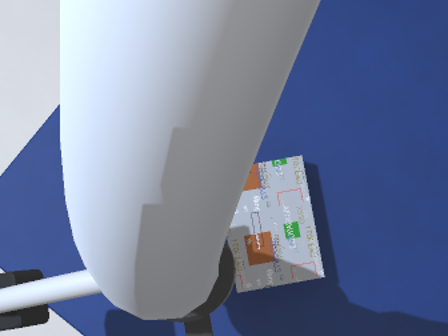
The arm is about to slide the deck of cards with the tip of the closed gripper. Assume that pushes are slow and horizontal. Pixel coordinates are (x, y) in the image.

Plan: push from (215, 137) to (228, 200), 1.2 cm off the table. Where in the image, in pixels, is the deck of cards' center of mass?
(269, 224)

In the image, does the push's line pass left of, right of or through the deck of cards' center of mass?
Left of it

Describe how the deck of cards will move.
It slides, and turns counterclockwise by about 15° (seen from above).
